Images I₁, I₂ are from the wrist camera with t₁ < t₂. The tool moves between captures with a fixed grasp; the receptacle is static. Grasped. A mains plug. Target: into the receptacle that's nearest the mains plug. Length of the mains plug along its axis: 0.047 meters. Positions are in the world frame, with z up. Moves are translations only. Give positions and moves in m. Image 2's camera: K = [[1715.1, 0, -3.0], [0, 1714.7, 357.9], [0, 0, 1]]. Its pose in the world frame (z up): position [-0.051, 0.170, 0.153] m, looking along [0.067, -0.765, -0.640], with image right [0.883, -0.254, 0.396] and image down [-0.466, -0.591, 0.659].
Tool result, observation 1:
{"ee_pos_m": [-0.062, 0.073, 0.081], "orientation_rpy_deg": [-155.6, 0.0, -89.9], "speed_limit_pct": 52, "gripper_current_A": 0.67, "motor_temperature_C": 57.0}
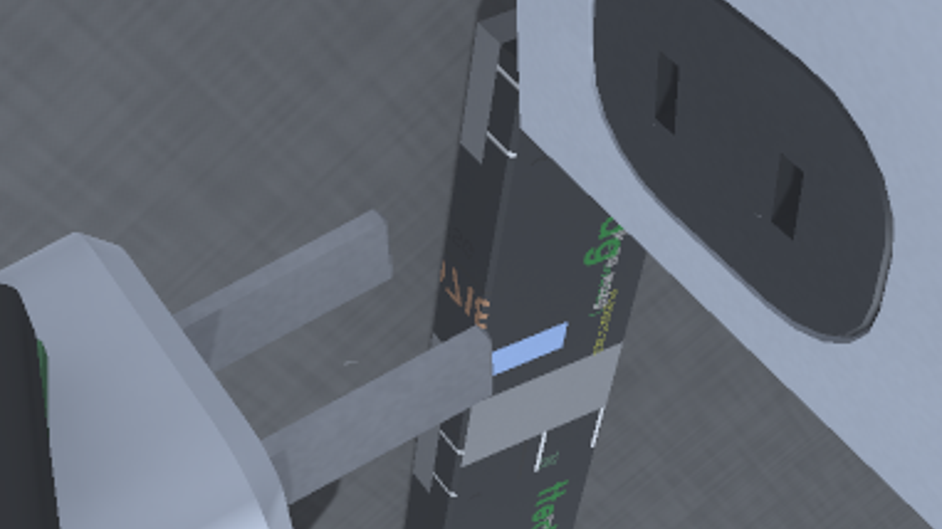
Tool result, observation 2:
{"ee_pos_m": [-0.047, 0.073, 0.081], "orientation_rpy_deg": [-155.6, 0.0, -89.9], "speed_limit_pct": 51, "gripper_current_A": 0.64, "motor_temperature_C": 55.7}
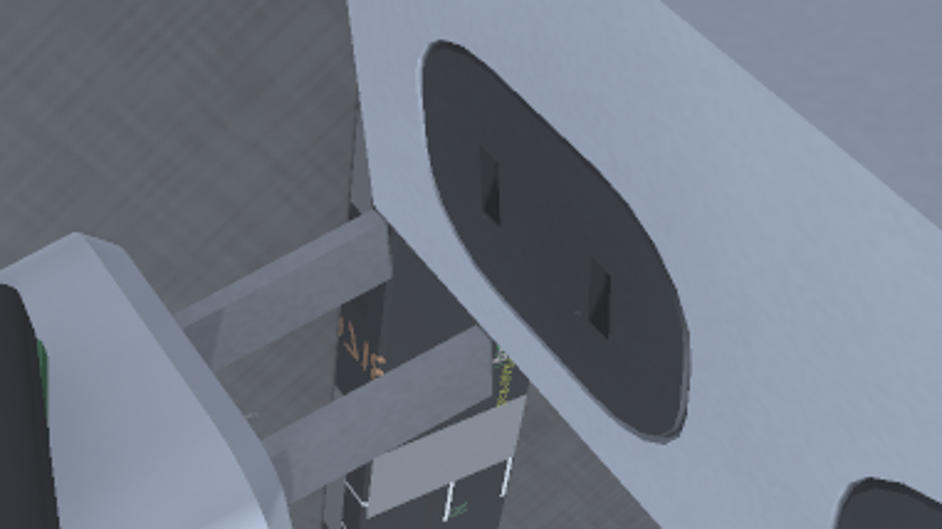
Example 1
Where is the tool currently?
[-0.047, 0.073, 0.081]

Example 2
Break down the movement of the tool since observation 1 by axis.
[0.015, 0.000, 0.000]

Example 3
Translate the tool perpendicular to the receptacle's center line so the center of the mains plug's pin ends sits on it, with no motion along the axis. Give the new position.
[-0.047, 0.073, 0.081]
